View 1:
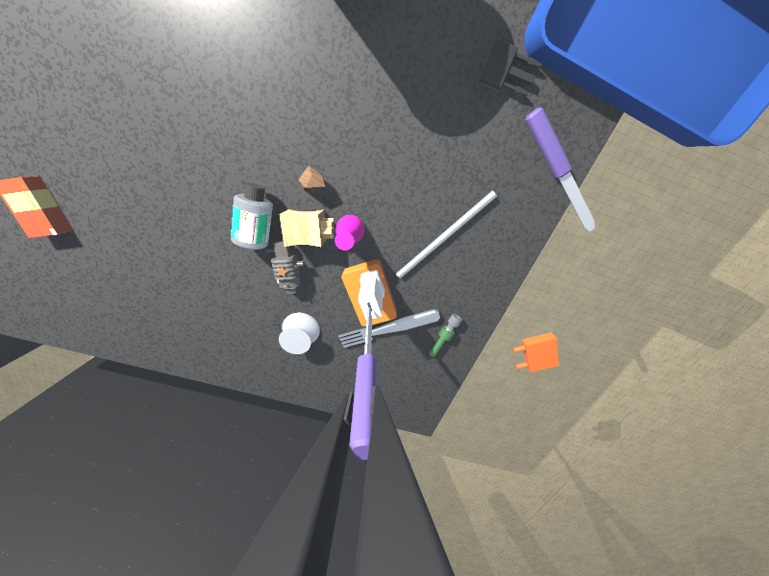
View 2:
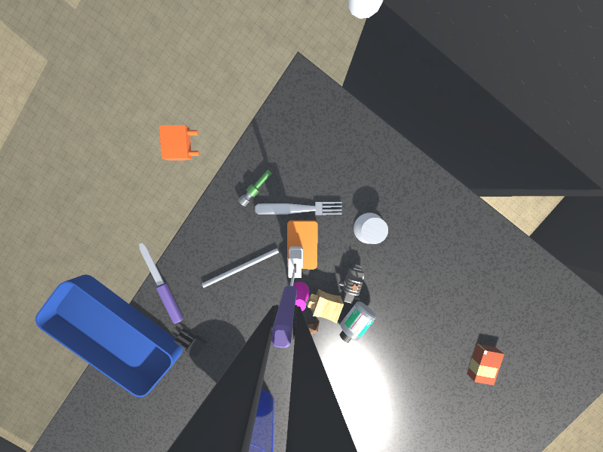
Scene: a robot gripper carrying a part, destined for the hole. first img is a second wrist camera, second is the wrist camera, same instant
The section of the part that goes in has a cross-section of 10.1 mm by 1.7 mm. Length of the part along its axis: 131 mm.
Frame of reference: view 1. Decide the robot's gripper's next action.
Twist the part 4° anticlockwise, as seen from its rear end. Then push it straight in.
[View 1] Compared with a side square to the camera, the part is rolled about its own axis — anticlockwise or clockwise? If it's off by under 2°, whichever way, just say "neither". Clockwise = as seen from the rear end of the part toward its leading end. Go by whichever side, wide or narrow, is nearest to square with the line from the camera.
anticlockwise
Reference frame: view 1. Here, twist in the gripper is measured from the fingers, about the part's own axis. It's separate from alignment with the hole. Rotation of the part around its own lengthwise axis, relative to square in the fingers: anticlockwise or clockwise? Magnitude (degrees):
clockwise, 4°
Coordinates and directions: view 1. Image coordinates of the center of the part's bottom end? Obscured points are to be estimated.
[370, 309]
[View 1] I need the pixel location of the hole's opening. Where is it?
[370, 307]
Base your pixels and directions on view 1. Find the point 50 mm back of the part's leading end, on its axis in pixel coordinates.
[368, 344]
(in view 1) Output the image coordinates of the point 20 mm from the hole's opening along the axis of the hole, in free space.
[368, 319]
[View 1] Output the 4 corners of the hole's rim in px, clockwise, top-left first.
[366, 303], [369, 302], [373, 312], [370, 313]
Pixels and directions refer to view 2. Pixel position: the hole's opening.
[294, 268]
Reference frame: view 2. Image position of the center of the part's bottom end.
[294, 269]
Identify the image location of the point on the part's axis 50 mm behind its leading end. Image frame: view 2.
[291, 285]
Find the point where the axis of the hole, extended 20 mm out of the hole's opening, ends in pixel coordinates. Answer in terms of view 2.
[294, 274]
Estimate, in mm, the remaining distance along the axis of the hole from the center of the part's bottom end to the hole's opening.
2.8 mm
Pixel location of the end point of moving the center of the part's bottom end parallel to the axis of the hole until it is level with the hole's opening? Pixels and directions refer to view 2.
[294, 268]
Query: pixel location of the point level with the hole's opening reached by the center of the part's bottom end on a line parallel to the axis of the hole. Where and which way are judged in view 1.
[370, 308]
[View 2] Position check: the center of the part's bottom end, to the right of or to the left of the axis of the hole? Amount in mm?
0.0 mm
